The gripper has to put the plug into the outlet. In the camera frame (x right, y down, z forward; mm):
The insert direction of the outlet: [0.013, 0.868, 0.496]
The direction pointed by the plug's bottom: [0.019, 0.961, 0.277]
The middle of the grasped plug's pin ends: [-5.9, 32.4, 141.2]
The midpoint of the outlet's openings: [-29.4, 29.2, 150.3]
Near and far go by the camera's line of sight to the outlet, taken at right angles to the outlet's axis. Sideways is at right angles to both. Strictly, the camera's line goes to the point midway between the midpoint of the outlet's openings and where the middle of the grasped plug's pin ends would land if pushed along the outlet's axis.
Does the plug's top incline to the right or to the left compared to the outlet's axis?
right

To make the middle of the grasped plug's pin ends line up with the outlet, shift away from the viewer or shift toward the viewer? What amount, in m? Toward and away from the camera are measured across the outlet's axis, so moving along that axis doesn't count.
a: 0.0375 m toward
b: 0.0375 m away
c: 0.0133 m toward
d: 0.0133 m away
d

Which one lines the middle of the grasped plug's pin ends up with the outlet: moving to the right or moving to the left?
left

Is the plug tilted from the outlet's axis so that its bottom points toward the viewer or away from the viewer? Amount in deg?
13.5° toward
